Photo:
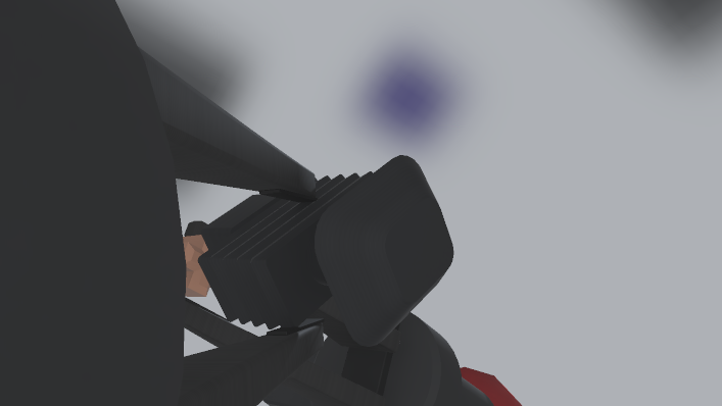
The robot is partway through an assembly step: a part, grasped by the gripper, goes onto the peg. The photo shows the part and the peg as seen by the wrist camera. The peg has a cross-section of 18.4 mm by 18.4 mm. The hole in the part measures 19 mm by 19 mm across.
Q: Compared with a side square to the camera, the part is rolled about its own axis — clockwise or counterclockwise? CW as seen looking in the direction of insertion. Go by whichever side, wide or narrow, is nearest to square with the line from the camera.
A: counterclockwise
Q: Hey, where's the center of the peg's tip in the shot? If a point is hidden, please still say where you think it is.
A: [210, 265]
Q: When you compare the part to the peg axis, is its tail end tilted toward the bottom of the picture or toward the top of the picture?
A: down
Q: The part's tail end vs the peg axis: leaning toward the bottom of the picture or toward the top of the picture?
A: down
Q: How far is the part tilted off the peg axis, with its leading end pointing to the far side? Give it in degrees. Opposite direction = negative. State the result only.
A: 2
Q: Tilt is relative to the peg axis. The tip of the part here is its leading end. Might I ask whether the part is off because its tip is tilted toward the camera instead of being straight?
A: No
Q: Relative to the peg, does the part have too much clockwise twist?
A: Yes.
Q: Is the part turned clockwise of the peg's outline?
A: Yes.
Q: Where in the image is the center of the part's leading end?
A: [243, 244]
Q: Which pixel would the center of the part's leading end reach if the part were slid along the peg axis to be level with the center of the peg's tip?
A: [216, 247]
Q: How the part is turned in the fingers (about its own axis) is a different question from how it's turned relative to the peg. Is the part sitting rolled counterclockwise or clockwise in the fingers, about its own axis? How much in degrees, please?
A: 29° counterclockwise
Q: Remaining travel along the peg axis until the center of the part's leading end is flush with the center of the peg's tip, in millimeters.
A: 14 mm
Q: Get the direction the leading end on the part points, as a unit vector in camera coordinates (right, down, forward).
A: [-0.66, -0.01, 0.75]
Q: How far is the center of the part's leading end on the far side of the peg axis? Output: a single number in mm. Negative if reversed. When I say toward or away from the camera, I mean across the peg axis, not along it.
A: 3
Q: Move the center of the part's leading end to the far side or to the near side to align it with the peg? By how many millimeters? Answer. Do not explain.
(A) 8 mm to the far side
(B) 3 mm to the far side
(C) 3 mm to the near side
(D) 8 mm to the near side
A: C
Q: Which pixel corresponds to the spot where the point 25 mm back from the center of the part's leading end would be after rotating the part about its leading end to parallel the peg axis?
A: [300, 239]
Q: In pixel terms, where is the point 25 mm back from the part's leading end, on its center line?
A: [298, 246]
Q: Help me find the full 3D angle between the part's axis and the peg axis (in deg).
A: 5
